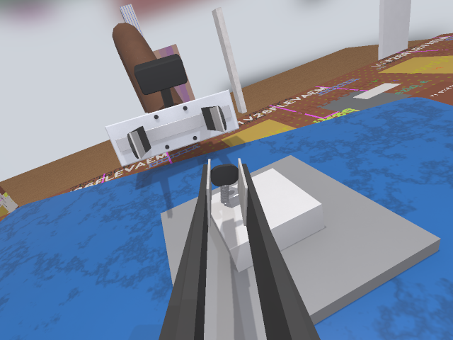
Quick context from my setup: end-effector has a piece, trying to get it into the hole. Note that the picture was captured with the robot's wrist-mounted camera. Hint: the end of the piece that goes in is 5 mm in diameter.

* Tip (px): [224, 201]
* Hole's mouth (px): [230, 192]
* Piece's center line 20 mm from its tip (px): [224, 169]
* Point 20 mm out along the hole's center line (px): [221, 167]
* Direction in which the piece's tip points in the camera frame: [0.01, 0.90, 0.43]
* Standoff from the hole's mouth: 10.1 mm
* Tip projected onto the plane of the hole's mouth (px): [229, 215]
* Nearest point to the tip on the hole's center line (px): [226, 180]
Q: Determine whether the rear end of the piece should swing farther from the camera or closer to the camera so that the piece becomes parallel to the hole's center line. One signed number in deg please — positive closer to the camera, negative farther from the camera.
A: 2
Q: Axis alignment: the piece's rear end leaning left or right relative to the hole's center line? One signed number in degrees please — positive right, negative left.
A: 16
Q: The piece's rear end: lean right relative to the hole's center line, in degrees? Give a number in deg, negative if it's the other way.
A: 16
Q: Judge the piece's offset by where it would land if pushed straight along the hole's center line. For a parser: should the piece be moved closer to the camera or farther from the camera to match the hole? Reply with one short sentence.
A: It should be moved farther from the camera.
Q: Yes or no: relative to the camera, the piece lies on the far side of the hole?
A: No
